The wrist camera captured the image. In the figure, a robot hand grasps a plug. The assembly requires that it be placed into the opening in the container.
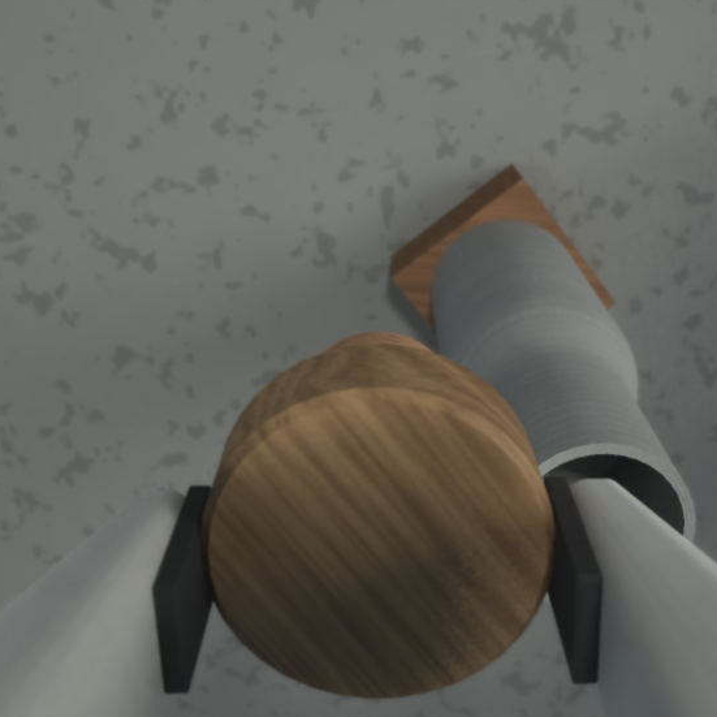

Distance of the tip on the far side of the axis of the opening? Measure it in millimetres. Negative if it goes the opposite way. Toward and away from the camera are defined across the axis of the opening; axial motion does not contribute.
-32.6
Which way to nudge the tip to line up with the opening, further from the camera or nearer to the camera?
Further
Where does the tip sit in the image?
(378, 404)
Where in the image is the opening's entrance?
(598, 531)
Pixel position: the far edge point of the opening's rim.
(612, 602)
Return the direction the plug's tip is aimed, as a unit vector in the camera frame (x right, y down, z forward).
[0.00, -0.34, 0.94]
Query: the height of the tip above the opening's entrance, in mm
10.4 mm
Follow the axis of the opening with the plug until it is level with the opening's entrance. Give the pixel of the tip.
(378, 376)
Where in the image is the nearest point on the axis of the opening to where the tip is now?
(612, 567)
